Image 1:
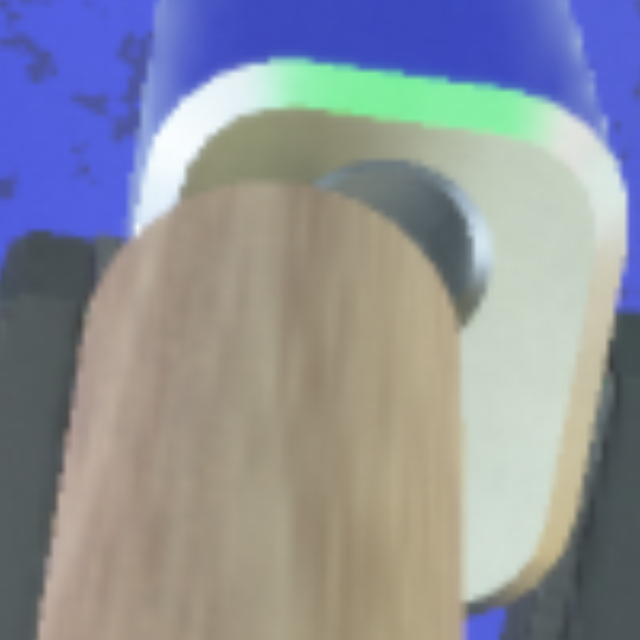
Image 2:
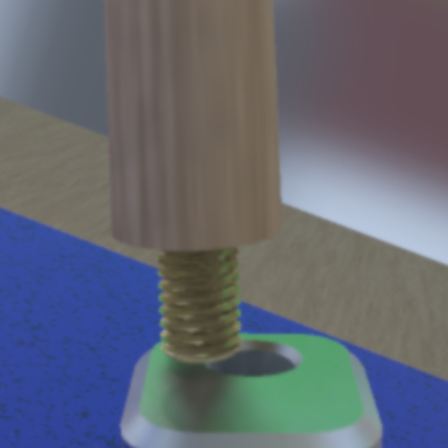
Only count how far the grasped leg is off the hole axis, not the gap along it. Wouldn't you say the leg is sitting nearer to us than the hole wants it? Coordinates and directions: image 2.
Yes
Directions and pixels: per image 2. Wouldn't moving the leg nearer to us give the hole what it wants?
No
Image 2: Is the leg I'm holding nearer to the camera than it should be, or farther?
It's nearer than it should be.
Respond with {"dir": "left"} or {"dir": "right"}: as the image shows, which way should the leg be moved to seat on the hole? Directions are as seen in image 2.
{"dir": "right"}
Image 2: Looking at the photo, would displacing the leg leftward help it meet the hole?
No
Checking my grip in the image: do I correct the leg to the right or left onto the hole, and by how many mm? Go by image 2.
Right, 6.1 mm
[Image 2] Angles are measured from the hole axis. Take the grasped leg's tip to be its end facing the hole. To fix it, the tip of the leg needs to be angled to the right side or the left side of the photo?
It needs to be angled to the left side.
